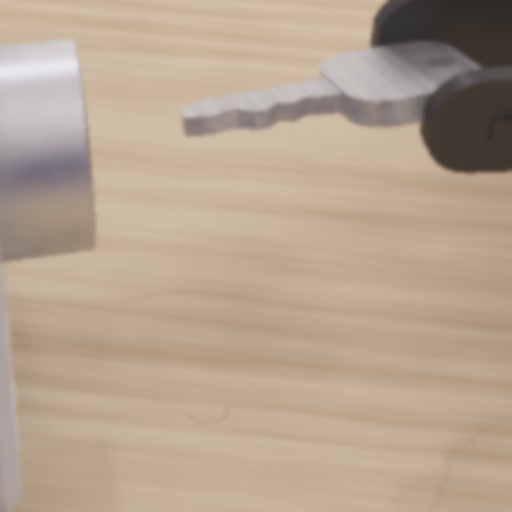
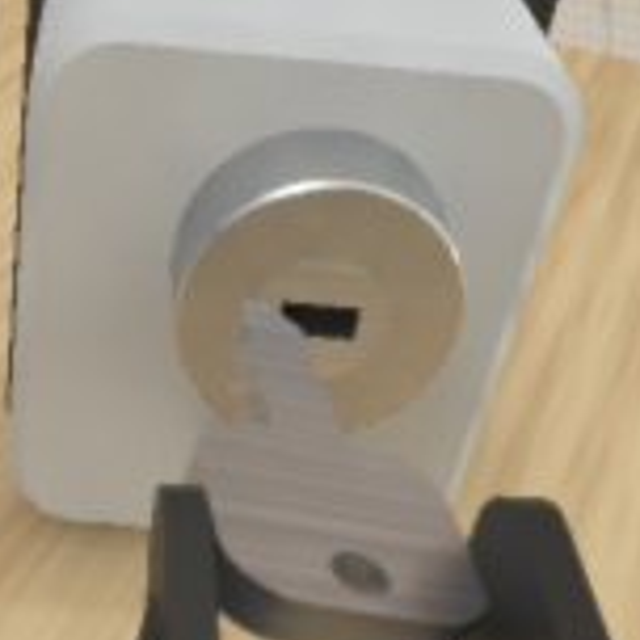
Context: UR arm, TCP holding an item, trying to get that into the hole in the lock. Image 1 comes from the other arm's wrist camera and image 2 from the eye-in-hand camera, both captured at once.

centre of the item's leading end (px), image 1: (183, 124)
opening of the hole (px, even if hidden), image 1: (84, 143)
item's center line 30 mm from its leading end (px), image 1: (414, 80)
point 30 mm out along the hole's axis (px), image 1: (321, 116)
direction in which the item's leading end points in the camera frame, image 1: [-0.92, 0.16, -0.36]
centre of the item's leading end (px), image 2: (250, 315)
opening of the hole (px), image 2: (318, 321)
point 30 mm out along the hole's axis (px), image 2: (356, 531)
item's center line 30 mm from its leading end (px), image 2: (334, 555)
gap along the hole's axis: 11 mm
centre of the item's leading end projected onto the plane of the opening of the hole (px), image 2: (243, 249)
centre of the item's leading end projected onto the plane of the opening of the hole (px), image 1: (88, 135)
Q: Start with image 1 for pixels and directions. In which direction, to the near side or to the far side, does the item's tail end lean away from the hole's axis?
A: far side
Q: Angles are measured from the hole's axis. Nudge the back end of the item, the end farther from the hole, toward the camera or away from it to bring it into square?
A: Toward the camera
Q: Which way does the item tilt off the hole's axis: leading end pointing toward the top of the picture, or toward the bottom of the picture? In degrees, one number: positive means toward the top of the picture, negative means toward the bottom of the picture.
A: -4.3
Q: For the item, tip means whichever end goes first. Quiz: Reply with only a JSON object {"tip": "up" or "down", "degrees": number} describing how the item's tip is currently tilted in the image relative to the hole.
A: {"tip": "down", "degrees": 4.3}
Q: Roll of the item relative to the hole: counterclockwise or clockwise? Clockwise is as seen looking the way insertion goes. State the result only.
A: clockwise
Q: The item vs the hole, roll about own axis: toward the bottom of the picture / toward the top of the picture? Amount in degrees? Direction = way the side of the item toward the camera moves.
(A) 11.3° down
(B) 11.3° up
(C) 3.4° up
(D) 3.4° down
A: B
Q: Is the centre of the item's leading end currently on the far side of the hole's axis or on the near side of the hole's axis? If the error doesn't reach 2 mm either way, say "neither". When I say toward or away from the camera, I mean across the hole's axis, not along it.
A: near side
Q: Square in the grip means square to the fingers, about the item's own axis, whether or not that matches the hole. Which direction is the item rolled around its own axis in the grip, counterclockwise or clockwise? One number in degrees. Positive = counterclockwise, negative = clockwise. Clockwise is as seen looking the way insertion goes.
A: -13.8
